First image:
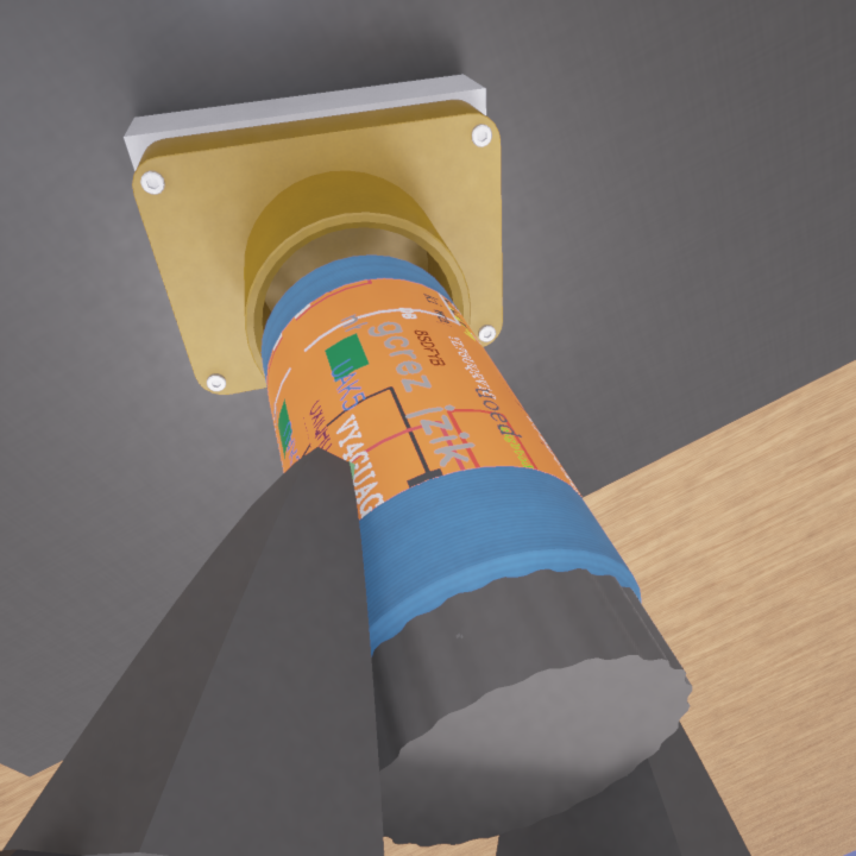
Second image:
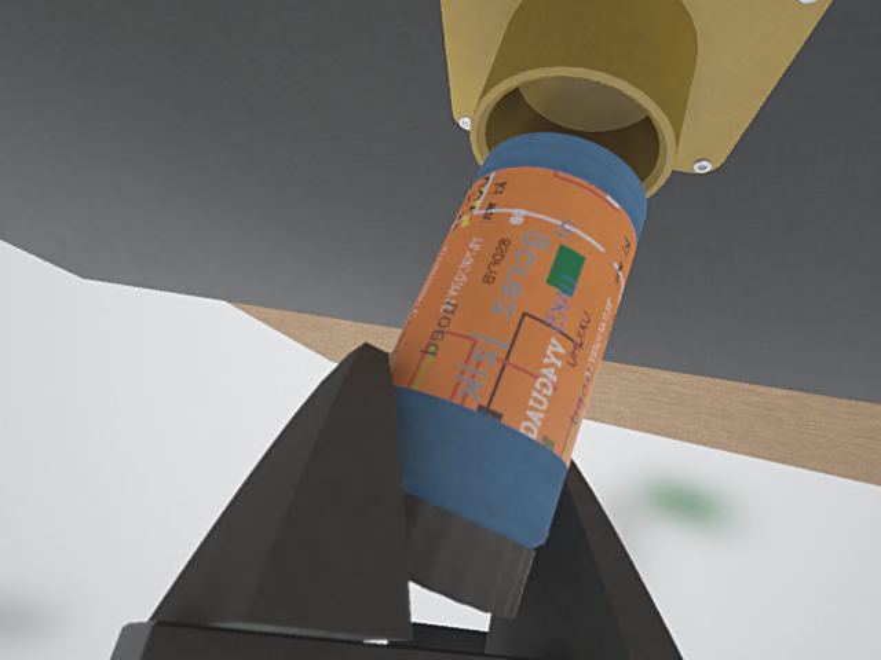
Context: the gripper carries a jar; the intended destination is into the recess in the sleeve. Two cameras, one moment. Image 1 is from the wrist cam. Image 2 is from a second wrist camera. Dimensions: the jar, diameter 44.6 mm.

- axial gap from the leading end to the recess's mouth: 11 mm
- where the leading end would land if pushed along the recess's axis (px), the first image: (354,321)

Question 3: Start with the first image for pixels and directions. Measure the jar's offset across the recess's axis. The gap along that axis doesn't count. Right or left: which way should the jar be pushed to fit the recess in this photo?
It should be pushed to the right.

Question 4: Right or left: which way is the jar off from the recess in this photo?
It's off to the left.

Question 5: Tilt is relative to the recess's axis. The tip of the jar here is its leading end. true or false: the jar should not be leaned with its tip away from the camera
false

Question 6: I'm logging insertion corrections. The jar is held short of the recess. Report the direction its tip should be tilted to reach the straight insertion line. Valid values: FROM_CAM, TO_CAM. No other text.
FROM_CAM
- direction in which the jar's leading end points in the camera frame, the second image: [0.39, -0.86, 0.34]
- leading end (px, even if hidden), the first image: (361,343)
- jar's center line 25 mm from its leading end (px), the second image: (530,270)
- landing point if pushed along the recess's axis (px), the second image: (570,160)
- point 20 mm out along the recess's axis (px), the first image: (375,367)
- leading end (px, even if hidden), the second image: (560,194)
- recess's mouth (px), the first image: (362,325)

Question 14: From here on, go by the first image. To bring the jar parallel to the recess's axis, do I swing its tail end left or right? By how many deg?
3.3° left

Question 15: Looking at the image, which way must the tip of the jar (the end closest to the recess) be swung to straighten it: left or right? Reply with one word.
right
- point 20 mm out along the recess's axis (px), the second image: (546,216)

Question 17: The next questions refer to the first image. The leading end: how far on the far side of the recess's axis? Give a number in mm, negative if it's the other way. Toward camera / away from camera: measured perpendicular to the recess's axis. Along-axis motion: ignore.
-2

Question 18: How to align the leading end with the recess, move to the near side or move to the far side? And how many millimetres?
2 mm to the far side
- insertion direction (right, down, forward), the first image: [-0.22, -0.58, 0.79]
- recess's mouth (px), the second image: (565,155)
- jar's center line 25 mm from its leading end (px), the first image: (388,409)
